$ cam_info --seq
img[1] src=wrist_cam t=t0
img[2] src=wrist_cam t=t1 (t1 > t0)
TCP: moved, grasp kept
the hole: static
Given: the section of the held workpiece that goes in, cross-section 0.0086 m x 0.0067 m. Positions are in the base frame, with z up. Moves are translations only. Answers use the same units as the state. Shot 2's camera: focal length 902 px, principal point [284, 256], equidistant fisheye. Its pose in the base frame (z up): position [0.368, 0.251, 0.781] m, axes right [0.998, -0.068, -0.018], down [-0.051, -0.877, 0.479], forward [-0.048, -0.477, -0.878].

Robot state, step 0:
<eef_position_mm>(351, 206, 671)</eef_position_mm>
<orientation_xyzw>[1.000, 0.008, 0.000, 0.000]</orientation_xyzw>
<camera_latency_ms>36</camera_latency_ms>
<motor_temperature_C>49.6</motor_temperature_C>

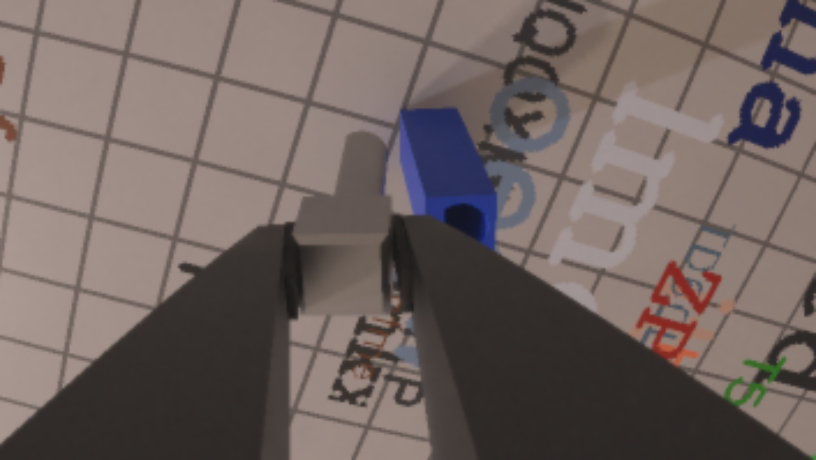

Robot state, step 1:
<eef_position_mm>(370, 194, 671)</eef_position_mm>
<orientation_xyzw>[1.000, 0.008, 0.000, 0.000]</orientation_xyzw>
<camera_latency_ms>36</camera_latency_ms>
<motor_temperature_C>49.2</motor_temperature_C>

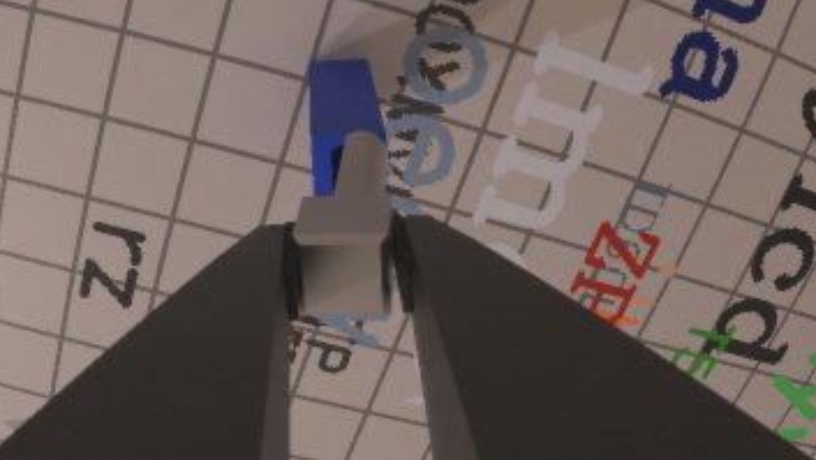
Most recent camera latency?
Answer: 36 ms
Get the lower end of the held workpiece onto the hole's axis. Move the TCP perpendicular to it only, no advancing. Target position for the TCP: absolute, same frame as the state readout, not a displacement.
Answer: (368, 191, 671)
